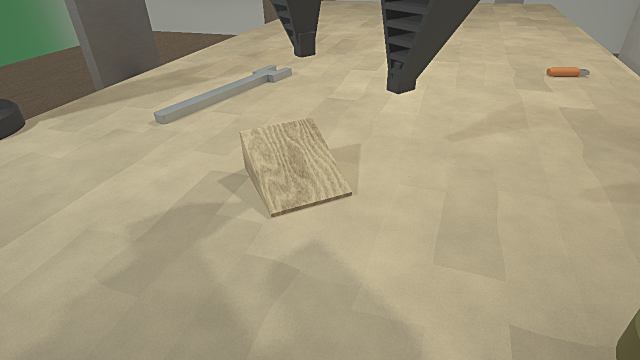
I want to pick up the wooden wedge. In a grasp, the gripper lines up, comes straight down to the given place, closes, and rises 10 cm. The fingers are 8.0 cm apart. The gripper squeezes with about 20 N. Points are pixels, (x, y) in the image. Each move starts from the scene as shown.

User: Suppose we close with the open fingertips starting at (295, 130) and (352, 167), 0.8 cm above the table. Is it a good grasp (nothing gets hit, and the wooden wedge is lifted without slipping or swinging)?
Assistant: No.

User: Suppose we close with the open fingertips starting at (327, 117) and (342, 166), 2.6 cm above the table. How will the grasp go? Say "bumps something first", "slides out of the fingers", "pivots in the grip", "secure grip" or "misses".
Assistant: misses
